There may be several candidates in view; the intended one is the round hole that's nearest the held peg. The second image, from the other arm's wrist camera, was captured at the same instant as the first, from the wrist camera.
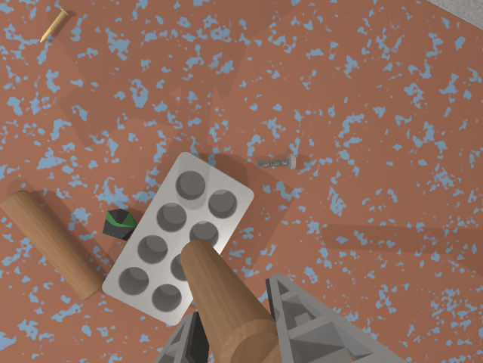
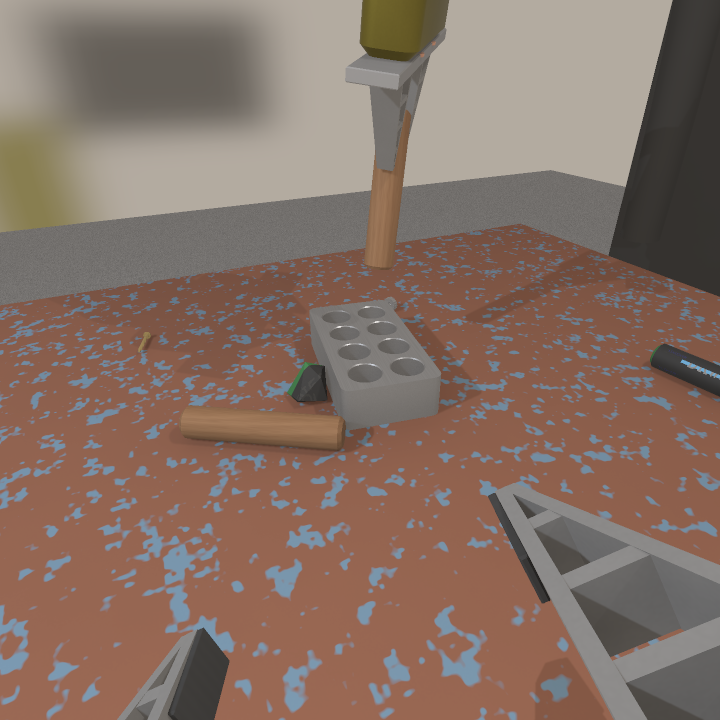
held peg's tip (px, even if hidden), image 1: (197, 255)
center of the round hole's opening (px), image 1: (204, 235)
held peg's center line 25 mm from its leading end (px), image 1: (205, 270)
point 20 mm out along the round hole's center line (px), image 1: (203, 244)
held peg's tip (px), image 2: (378, 267)
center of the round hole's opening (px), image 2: (381, 327)
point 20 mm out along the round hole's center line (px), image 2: (382, 300)
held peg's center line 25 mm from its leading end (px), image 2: (382, 227)
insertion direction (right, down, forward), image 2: [0.01, 0.86, 0.51]
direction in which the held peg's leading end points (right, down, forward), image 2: [-0.10, 0.94, 0.34]
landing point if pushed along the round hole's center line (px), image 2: (377, 328)
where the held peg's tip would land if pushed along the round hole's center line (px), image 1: (200, 234)

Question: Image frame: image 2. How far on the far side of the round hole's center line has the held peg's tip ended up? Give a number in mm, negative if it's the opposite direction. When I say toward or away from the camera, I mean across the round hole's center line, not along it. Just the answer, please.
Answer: -1

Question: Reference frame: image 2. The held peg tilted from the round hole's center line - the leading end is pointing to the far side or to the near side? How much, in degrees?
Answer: near side, 11.3 deg

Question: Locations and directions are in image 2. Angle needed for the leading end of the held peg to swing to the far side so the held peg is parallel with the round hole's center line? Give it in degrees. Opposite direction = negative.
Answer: 11.3

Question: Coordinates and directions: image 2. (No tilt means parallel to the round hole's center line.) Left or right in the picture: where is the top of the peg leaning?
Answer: Right

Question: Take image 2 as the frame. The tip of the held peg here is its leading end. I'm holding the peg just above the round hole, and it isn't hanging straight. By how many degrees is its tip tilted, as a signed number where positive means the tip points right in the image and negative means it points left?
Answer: -6.0°
